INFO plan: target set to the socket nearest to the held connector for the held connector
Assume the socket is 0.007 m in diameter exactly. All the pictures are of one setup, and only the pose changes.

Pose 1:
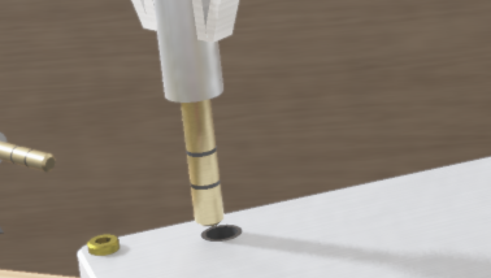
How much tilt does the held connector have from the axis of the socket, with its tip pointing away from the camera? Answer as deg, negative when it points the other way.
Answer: 0

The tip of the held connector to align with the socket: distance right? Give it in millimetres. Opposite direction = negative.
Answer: 2.2

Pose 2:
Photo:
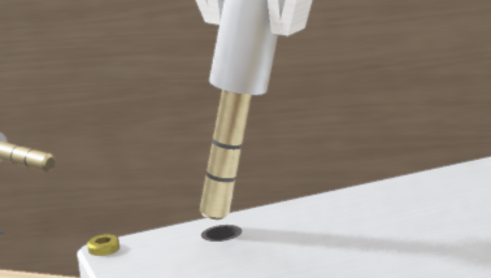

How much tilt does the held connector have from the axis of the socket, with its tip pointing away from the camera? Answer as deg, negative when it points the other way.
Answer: -2

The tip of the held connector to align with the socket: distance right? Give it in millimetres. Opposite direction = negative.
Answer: 1.4

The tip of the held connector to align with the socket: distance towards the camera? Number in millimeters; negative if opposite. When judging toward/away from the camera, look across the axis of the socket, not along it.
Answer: 1.9

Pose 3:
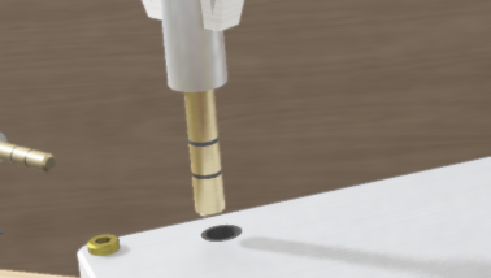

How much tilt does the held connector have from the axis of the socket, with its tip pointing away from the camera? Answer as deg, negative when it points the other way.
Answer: 1

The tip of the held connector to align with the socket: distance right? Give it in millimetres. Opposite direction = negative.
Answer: 1.9

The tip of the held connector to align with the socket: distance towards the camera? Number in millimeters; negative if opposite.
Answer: -1.4
